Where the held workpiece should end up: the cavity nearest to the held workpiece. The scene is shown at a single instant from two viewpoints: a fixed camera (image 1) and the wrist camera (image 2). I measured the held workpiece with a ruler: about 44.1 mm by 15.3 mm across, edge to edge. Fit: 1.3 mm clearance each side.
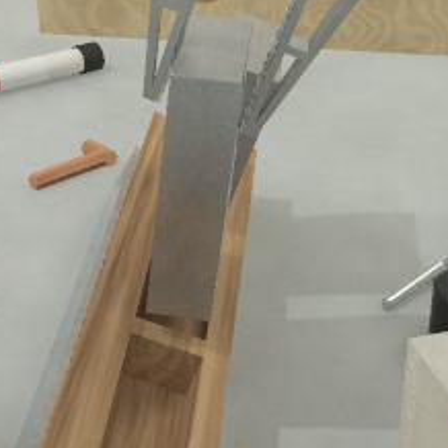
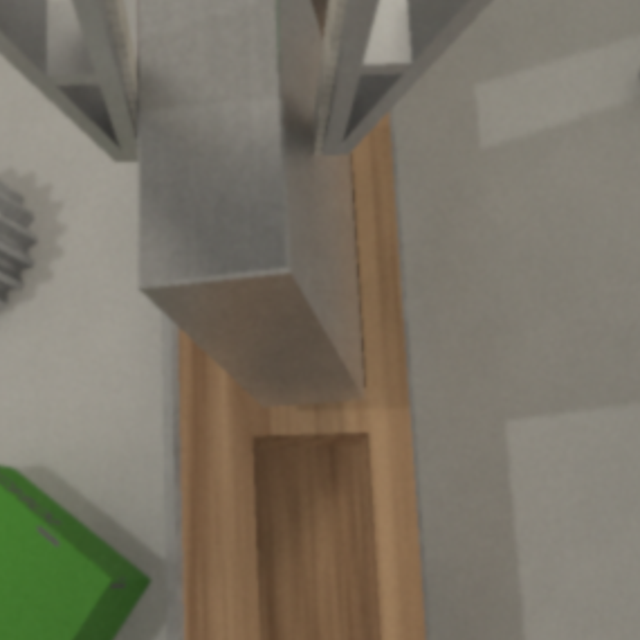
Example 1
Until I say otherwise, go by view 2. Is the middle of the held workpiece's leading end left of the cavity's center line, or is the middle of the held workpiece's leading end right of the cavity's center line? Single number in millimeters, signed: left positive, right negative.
-1.3
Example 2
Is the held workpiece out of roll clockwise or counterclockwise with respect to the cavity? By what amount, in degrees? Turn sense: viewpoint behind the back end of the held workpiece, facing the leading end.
0°
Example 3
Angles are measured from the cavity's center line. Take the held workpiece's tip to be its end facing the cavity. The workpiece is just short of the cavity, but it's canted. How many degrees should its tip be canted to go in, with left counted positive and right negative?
+13°
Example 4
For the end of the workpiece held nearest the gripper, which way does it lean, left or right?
left
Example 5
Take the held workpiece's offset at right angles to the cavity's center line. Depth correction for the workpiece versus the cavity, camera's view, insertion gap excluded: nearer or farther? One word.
farther
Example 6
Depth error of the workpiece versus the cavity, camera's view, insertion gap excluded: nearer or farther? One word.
nearer
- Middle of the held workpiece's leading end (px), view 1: (187, 272)
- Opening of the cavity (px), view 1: (181, 278)
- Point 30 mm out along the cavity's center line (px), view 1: (220, 181)
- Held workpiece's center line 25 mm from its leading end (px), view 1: (198, 182)
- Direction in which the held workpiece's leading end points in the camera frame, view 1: [-0.13, 0.85, 0.50]
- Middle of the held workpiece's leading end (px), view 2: (307, 263)
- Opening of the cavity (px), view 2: (301, 246)
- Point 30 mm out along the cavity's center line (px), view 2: (312, 170)
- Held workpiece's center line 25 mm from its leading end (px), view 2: (274, 201)
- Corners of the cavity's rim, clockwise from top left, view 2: (241, 113), (349, 109), (366, 387), (250, 391)
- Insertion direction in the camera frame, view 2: [0.01, 0.23, 0.97]
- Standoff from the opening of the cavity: 5.3 mm
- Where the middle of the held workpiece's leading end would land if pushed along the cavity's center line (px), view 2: (305, 274)
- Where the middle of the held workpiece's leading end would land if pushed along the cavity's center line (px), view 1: (180, 288)
